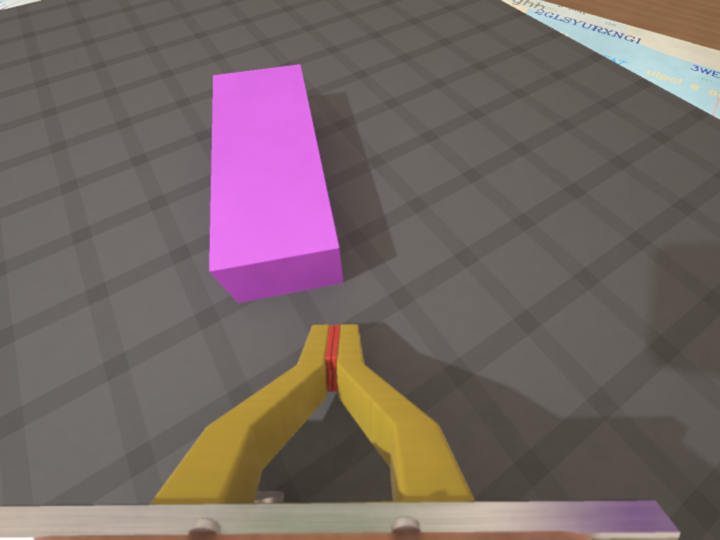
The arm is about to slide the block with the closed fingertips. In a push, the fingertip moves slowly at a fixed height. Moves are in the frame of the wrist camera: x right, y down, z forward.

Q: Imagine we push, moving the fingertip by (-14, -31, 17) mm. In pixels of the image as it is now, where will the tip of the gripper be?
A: (306, 261)

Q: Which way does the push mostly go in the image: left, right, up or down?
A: up

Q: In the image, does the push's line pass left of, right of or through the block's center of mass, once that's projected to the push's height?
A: Through it

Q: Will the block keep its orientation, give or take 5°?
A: Yes
